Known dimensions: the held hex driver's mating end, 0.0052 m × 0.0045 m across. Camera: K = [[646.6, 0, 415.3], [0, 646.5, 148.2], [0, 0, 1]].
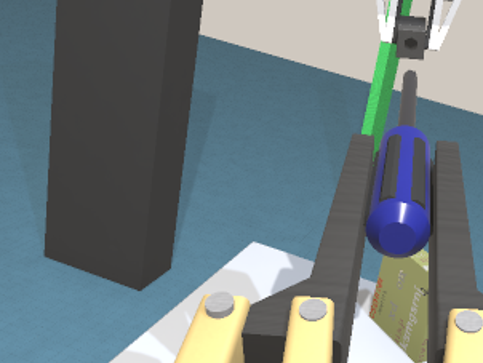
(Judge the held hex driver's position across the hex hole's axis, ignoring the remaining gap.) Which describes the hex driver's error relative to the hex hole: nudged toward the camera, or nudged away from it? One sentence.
It's nudged away from the camera.
